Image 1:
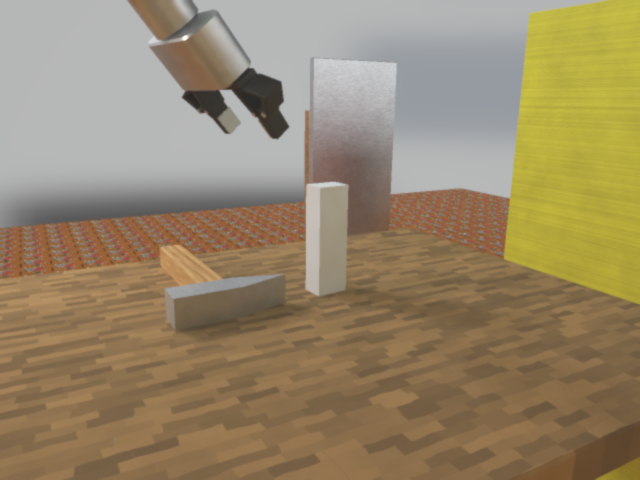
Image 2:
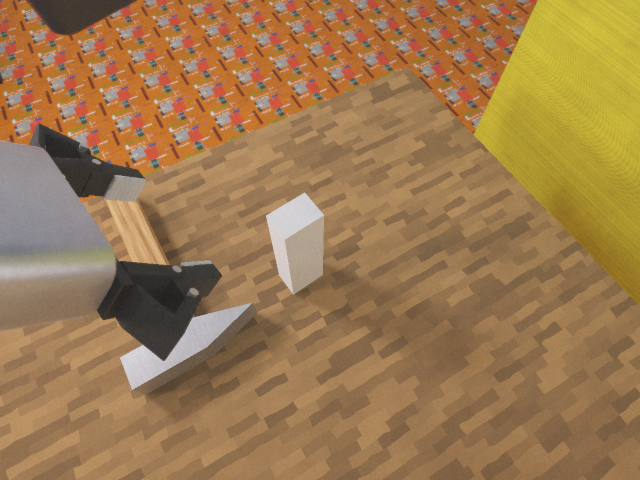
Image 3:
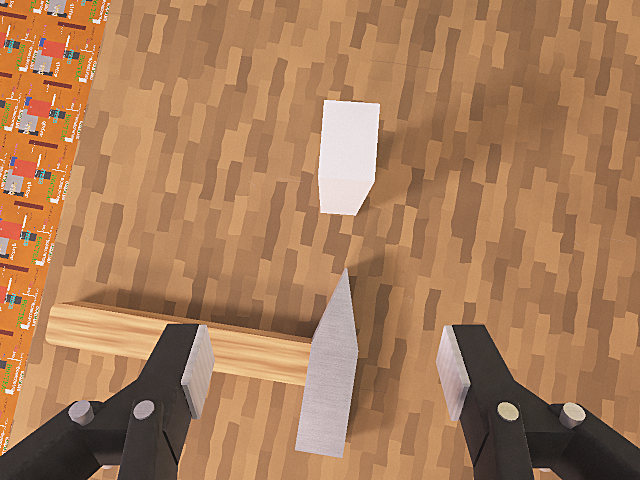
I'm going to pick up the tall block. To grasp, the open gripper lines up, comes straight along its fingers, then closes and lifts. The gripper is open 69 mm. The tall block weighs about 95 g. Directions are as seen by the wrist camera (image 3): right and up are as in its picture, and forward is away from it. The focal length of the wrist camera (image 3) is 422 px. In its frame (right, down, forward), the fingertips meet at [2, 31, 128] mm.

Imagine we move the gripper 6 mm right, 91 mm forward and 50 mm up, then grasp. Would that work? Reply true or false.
false

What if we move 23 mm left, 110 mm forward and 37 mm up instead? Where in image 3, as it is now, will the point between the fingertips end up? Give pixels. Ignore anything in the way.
[282, 229]
